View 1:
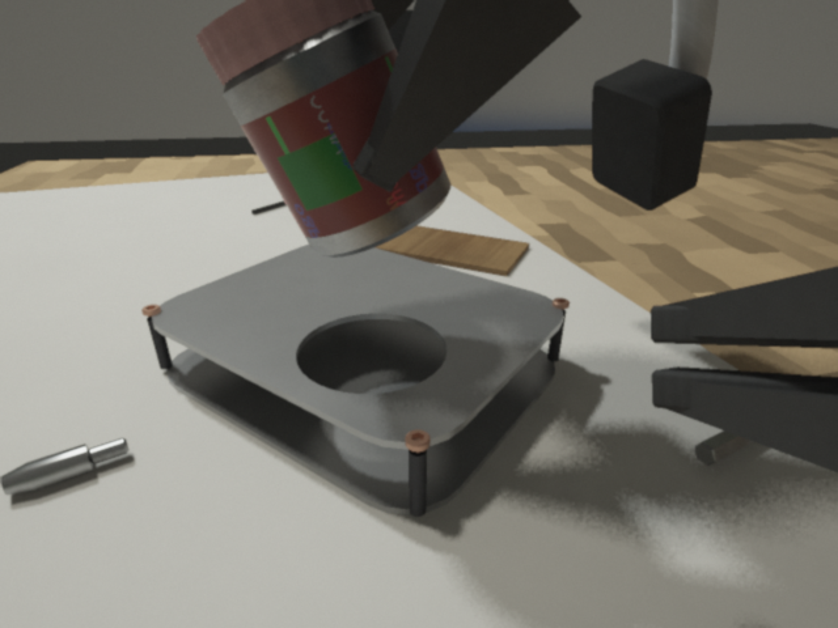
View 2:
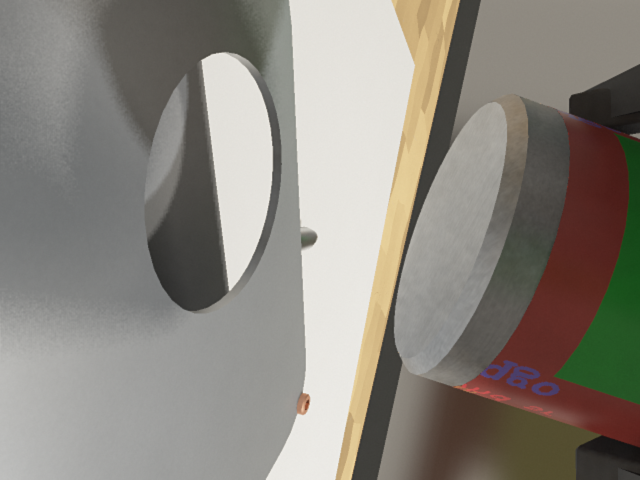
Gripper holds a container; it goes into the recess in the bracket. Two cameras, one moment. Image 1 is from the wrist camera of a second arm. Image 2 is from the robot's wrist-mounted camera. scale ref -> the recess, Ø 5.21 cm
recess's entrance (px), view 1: (372, 348)
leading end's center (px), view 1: (383, 219)
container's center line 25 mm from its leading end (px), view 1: (346, 145)
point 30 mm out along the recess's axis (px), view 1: (368, 269)
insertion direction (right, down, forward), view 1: [0.00, 0.88, 0.47]
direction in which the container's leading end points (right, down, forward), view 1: [0.40, 0.80, 0.45]
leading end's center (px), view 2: (442, 230)
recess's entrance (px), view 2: (227, 187)
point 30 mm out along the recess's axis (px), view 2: (368, 208)
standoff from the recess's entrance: 44.9 mm
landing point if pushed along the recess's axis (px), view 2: (208, 194)
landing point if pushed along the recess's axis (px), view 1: (387, 341)

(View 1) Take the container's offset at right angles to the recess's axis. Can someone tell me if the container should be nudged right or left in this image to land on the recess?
It should be nudged left.

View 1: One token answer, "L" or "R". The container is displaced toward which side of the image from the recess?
R

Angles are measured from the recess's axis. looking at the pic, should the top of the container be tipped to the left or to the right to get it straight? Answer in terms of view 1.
right

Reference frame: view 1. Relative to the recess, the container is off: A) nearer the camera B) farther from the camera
B
